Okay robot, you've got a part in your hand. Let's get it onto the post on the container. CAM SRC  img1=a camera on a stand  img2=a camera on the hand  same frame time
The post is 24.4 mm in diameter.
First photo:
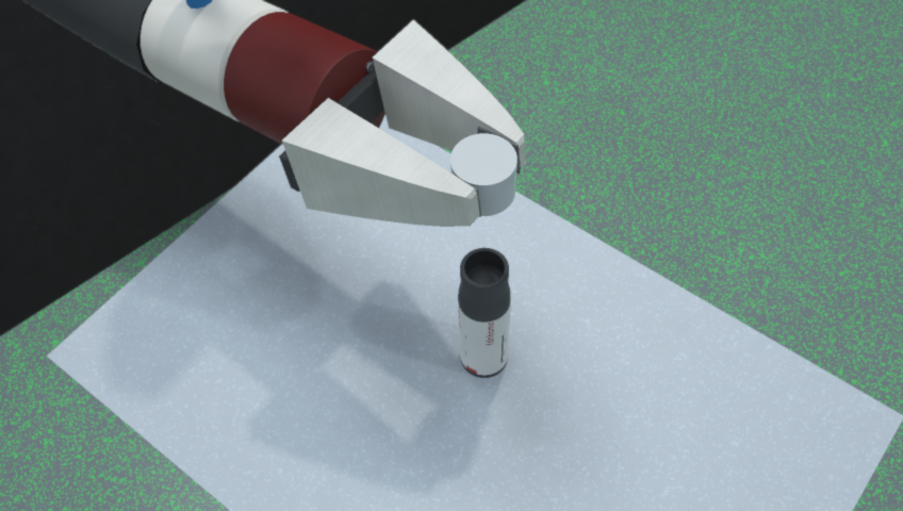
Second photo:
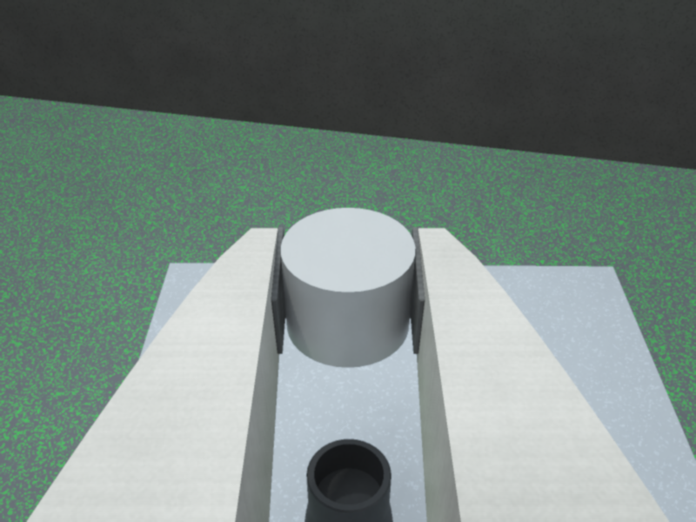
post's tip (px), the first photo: [484, 267]
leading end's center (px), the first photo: [483, 190]
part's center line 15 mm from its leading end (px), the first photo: [483, 169]
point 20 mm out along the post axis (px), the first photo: [484, 244]
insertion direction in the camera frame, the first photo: [0.03, 0.55, 0.83]
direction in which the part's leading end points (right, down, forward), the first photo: [0.03, 0.55, 0.83]
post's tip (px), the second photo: [348, 473]
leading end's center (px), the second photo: [347, 322]
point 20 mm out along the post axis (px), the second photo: [349, 429]
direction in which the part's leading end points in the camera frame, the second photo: [0.00, 0.77, 0.64]
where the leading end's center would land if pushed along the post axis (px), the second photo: [347, 475]
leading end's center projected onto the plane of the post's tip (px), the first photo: [483, 266]

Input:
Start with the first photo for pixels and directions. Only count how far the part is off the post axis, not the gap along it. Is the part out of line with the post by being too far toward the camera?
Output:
No

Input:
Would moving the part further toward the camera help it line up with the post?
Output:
Yes

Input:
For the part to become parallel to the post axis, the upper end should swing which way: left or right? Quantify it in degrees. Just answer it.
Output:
0°

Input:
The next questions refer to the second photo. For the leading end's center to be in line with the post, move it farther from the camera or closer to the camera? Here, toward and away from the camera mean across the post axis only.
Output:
farther

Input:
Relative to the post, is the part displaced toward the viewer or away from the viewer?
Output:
Toward the viewer

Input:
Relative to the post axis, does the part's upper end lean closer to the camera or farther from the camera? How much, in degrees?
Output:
0°
